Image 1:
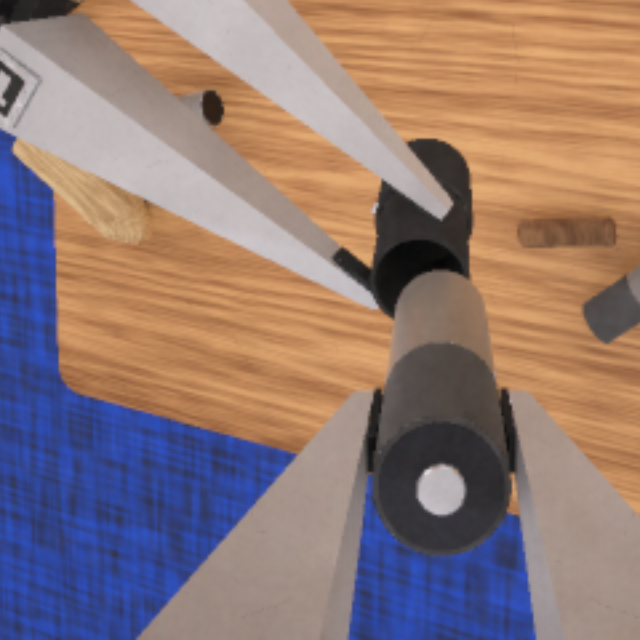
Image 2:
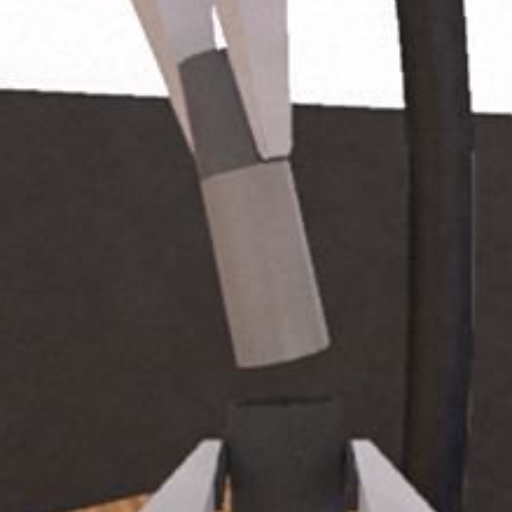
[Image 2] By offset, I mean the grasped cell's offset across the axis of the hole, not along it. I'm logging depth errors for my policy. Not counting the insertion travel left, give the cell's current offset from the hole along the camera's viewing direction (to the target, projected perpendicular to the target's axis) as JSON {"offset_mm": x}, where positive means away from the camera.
{"offset_mm": 6.2}

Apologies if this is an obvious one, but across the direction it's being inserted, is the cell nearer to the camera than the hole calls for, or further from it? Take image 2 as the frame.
further

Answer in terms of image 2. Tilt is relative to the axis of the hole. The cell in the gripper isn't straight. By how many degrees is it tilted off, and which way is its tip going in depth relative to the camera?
6°, tip away from the camera

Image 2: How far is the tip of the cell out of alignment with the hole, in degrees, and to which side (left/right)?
10 degrees, right

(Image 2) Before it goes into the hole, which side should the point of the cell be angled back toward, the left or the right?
It should be angled back toward the left.

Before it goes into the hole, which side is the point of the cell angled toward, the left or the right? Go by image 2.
It's angled toward the right.
